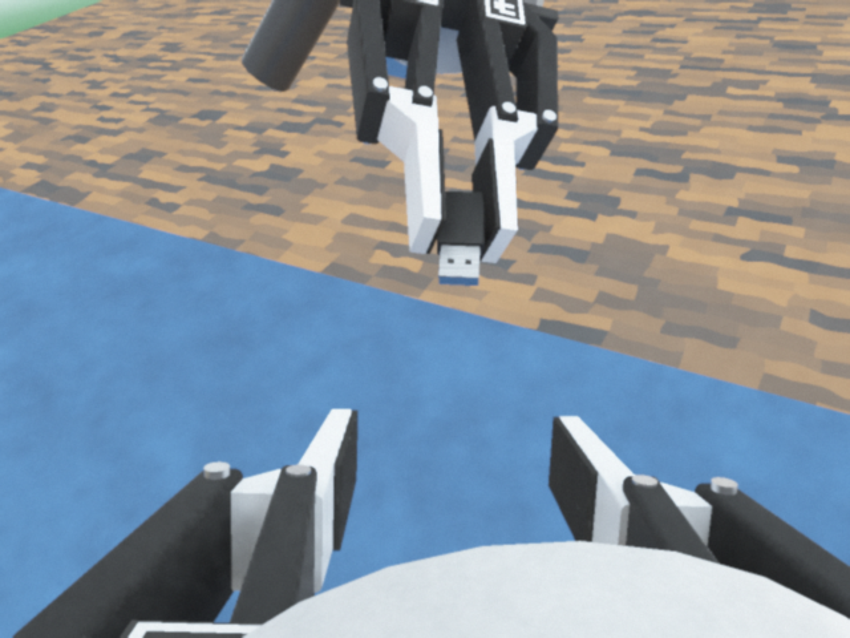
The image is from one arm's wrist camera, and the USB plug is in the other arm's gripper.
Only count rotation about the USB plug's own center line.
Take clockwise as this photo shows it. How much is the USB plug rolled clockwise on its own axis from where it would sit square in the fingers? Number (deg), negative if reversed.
-16

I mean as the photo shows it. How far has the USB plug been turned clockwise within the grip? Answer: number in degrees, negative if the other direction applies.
-16

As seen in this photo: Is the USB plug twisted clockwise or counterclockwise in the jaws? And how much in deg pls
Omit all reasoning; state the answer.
16 degrees counterclockwise
